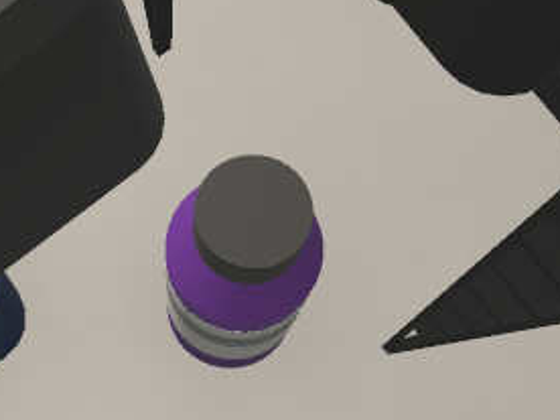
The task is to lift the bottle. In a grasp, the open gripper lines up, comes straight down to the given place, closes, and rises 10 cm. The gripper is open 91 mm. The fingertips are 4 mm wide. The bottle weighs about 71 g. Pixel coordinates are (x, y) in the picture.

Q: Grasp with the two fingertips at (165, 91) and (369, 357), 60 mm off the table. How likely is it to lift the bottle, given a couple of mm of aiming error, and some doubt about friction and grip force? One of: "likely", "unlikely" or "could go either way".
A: could go either way
